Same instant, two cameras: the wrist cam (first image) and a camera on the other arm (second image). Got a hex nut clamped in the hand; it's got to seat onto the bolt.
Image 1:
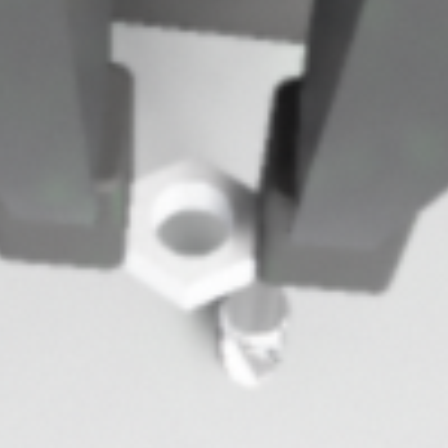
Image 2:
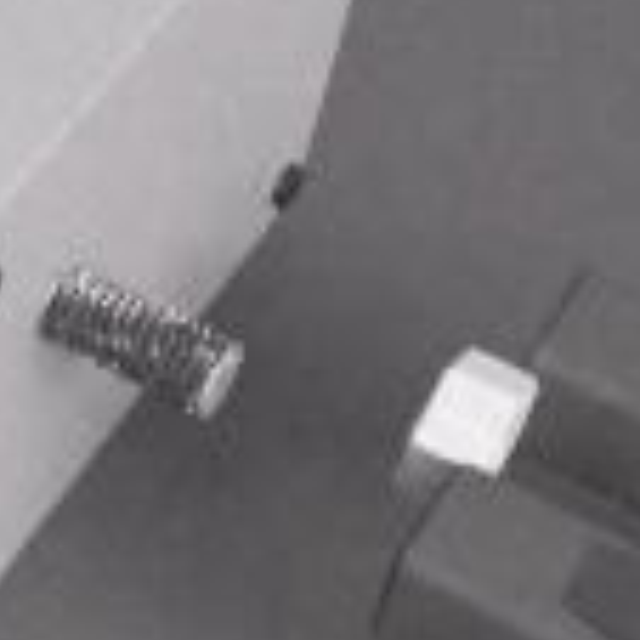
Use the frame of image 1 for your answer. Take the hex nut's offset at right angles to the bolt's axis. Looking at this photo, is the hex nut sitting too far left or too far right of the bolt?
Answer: It's sitting too far left.
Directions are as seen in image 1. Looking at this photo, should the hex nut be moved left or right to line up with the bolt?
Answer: It should be moved right.
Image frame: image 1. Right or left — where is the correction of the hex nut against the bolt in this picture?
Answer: Right
